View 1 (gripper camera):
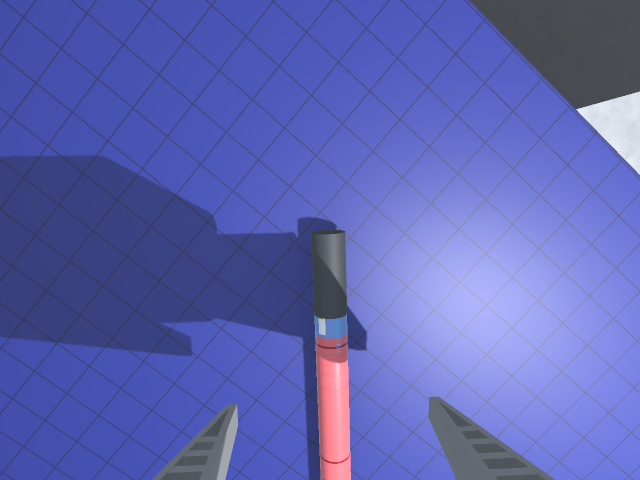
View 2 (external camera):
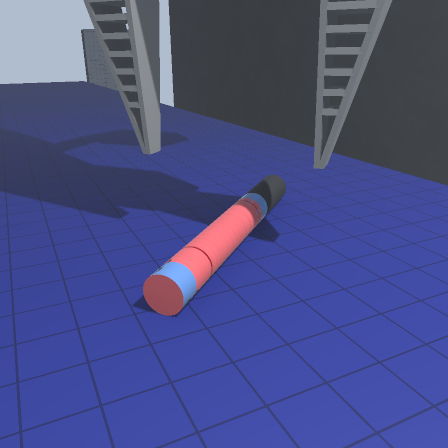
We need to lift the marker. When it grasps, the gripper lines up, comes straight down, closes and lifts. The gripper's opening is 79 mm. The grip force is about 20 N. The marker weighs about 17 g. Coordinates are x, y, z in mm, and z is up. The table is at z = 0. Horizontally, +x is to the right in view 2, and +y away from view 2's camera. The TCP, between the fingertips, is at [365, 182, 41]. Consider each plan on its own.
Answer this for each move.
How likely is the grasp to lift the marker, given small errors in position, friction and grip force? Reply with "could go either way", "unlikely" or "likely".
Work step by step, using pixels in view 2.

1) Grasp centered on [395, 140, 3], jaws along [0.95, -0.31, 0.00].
Open fingertips: [213, 261] and [412, 288]
Their height above the table: 3 mm
Way in: a finger hits the marker at [203, 238].
Answer: unlikely

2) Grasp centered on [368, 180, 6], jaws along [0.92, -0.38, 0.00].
Open fingertips: [163, 220] and [317, 242]
Their height above the table: 6 mm
Way in: clear.
The fingers overlap it by 10 mm from their tips.
Width at the pads: 15 mm
Once gripped, the pads press on it head-on.
Weight: about 17 g
Center of mass: [234, 225], 2 mm horizontally from the middle of where it's gripped
The pads can hold that.
Answer: likely

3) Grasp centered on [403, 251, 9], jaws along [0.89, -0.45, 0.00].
Open fingertips: [231, 176] and [351, 190]
Their height above the table: 9 mm
Way in: clear.
Between the pads: nothing. They close 3 mm to the side of it.
Answer: unlikely

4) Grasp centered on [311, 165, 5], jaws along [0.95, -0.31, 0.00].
Open fingertips: [38, 235] and [190, 256]
Their height above the table: 5 mm
Way in: a finger hits the marker at [194, 241].
Answer: unlikely

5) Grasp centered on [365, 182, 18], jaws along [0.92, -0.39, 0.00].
Open fingertips: [158, 197] and [312, 216]
Their height above the table: 18 mm
Way in: clear.
Between the pads: nothing. They close 2 mm short of it.
Answer: unlikely
